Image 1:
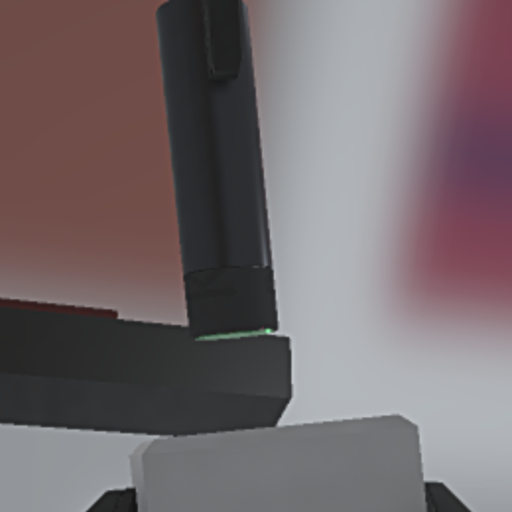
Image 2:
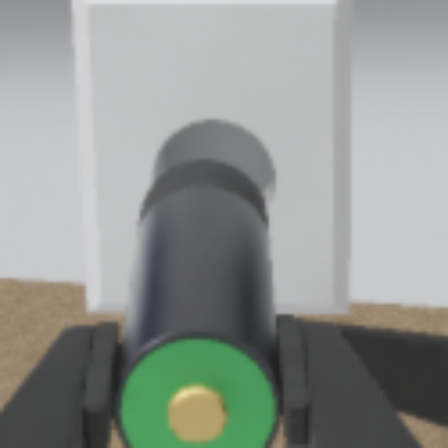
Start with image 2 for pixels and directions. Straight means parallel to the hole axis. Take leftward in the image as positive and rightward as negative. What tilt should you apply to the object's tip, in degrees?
-4°
